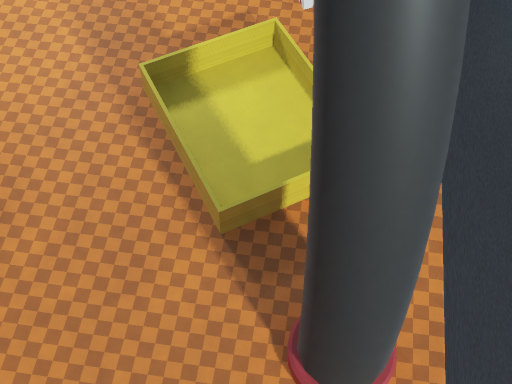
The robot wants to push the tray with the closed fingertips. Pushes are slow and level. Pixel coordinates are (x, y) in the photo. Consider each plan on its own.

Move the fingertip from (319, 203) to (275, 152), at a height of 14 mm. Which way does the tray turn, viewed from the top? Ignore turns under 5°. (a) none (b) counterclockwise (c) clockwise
a

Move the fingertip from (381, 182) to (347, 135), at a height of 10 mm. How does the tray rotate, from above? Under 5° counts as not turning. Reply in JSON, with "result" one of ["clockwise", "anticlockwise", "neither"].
{"result": "anticlockwise"}

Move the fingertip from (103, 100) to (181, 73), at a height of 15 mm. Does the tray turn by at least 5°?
Yes.

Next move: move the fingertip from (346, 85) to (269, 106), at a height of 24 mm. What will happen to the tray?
It slides along with almost no turn.

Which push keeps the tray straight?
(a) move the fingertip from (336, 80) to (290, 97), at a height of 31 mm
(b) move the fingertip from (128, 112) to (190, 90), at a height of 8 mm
(a)

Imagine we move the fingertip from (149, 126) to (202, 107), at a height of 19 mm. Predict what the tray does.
It slides, and turns clockwise by about 10° (seen from above).
